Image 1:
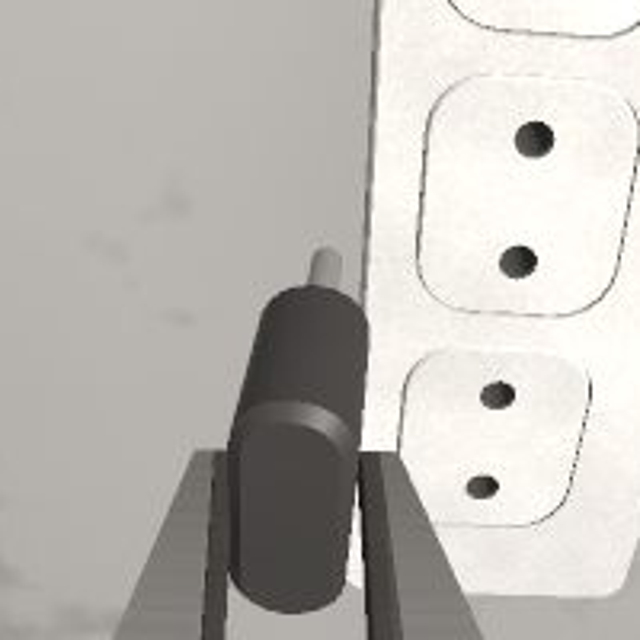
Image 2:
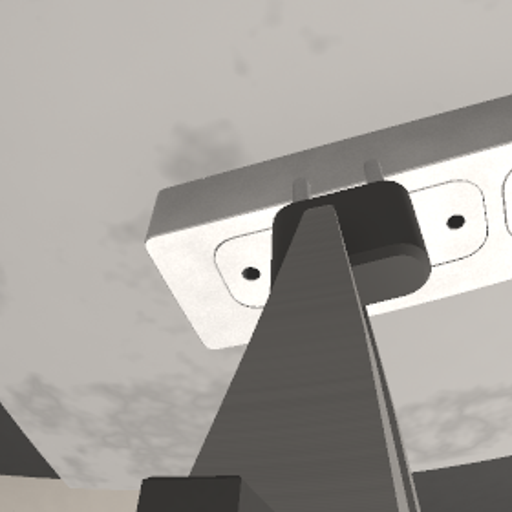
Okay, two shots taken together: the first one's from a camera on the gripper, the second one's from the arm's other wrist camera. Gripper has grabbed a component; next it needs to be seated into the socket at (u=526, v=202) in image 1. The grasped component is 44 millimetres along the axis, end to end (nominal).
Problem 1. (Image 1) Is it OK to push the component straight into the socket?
No. Tilt the component's rear end 3° right, pivoting on its tip. Move the component 30.2 mm right and 14.5 mm towards the camera. Then push it straight in.
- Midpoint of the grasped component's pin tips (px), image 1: [324, 315]
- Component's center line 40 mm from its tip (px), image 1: [292, 500]
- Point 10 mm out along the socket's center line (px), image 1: [536, 237]
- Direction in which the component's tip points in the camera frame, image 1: [0.17, -0.54, 0.83]
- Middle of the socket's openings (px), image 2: [424, 230]
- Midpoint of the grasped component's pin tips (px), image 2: [336, 174]
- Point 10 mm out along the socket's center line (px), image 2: [431, 253]
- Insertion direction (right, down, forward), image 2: [-0.02, -0.54, 0.84]
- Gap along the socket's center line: 1.5 mm
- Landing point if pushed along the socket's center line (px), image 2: [335, 171]
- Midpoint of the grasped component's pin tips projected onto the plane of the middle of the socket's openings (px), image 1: [325, 310]

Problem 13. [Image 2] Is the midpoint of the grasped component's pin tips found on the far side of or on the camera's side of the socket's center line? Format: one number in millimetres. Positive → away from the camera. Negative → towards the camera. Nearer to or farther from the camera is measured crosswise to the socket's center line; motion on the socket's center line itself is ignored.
-27.1

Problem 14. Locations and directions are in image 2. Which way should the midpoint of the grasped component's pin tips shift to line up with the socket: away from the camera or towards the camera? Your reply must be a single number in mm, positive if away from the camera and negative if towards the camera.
27.1
